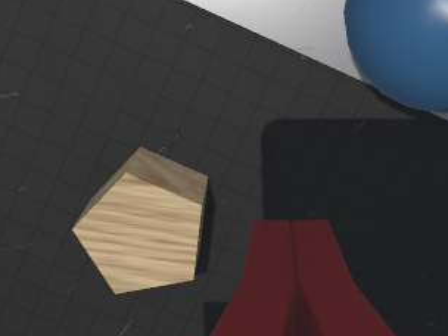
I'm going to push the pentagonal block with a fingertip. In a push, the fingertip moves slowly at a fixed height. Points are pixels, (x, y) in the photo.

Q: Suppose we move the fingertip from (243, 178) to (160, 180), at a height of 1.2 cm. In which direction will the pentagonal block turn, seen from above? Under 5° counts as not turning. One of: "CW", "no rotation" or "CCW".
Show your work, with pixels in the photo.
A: In the photo, it goes mostly left.
The center of mass is at (148, 220). Projected to the push's height, it's at (149, 216).
The push's line passes above the center of mass.
Pushing left, above the center of mass, turns it counterclockwise.
Answer: CCW
